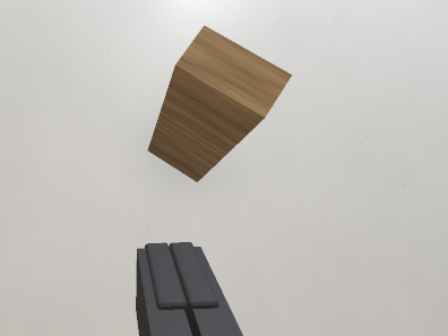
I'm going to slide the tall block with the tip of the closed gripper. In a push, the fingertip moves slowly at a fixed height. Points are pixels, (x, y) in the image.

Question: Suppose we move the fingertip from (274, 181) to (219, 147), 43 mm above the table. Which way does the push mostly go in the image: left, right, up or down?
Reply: left

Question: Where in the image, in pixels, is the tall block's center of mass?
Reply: (199, 123)

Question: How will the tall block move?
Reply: It slides along with almost no turn.
